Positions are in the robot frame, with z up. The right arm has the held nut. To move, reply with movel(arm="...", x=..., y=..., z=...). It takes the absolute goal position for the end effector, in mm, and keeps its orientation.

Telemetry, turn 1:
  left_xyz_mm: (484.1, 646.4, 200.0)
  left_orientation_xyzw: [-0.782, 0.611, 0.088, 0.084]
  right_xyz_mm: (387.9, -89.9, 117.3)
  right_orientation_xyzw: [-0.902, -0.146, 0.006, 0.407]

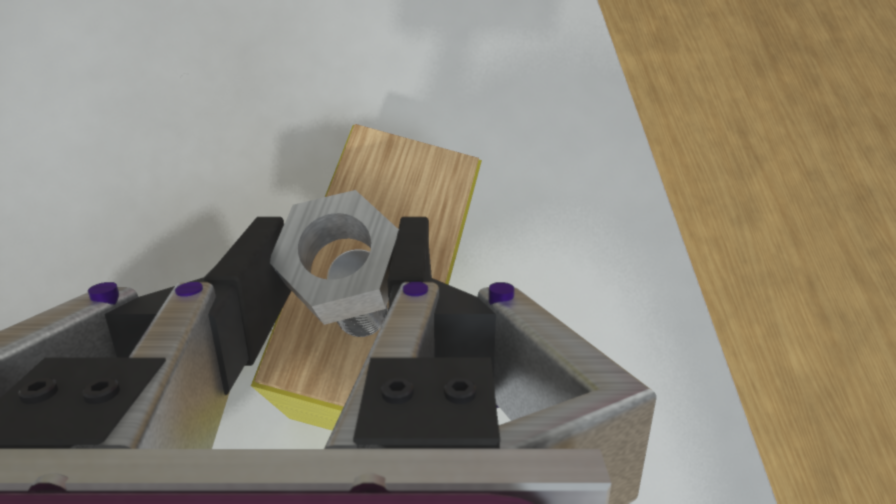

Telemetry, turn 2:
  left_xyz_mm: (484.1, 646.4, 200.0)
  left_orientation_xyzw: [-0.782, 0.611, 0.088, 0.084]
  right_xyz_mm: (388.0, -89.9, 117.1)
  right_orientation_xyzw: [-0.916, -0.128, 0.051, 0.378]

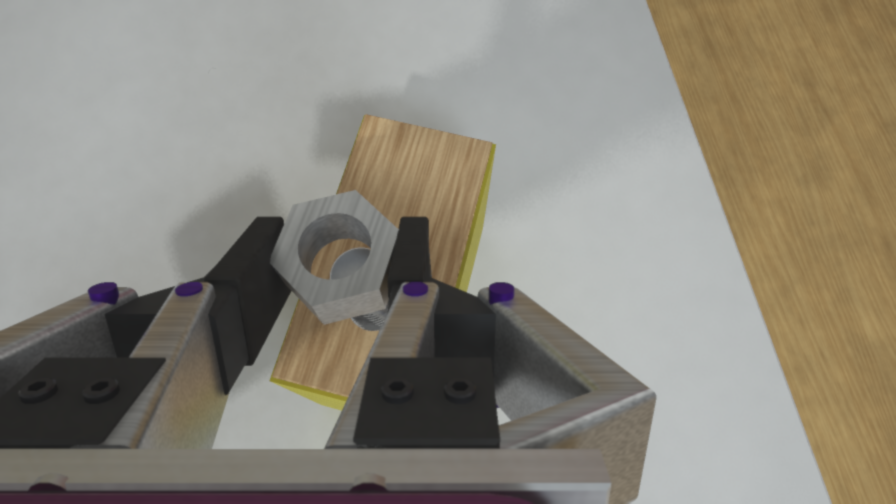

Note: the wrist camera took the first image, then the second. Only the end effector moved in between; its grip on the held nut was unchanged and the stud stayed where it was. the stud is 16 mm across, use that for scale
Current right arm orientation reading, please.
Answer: [-0.916, -0.128, 0.051, 0.378]
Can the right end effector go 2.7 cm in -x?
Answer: movel(arm="right", x=361.0, y=-89.9, z=117.1)
